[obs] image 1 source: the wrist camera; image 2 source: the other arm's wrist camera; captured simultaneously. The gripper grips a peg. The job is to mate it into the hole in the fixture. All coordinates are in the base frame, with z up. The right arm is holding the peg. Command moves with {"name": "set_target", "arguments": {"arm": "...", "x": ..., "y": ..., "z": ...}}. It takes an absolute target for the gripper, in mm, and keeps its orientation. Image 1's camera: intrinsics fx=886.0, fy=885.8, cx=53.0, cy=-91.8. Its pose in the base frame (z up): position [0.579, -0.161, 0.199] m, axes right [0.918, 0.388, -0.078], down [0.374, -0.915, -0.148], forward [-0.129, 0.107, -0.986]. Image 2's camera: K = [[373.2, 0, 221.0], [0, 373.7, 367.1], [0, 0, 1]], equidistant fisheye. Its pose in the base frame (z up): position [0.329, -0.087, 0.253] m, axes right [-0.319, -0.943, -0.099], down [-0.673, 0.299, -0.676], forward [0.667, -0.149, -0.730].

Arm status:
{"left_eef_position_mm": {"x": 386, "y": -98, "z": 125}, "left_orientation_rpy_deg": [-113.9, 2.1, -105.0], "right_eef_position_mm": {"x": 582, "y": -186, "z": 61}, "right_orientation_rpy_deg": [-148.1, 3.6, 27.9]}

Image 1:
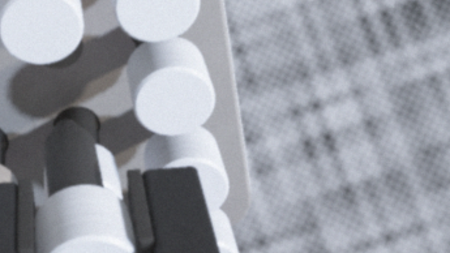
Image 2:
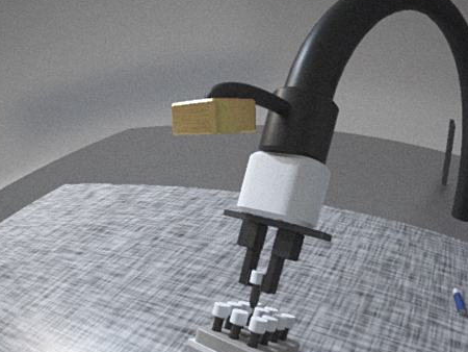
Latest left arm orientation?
[-113.9, 2.1, -105.0]

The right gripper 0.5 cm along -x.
{"name": "set_target", "arguments": {"arm": "right", "x": 577, "y": -186, "z": 61}}
